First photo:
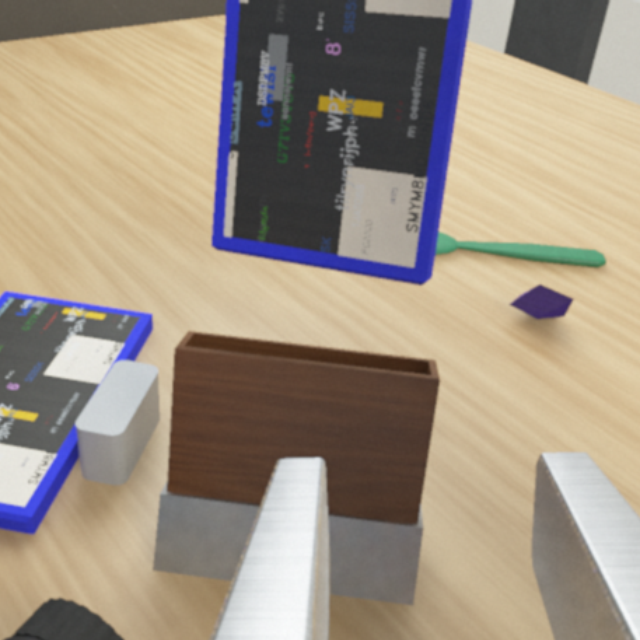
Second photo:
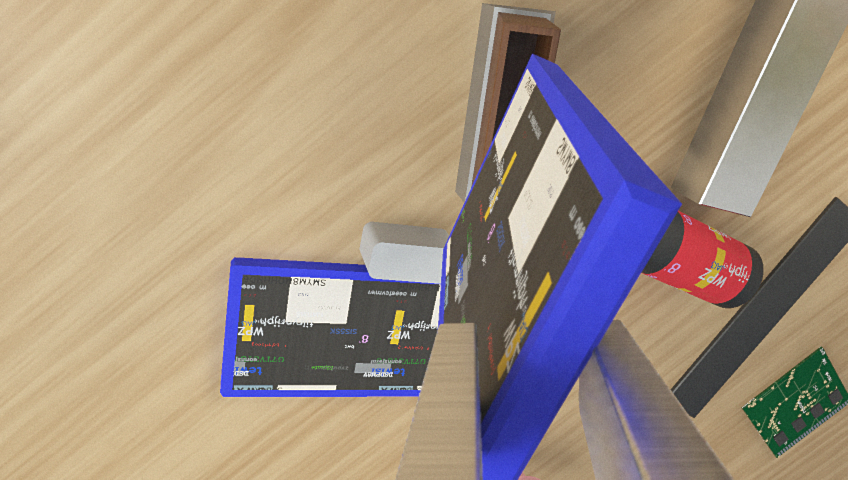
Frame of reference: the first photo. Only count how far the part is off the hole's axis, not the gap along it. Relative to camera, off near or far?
Far
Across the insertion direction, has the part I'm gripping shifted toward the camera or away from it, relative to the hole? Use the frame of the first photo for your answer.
It has shifted away from the camera.
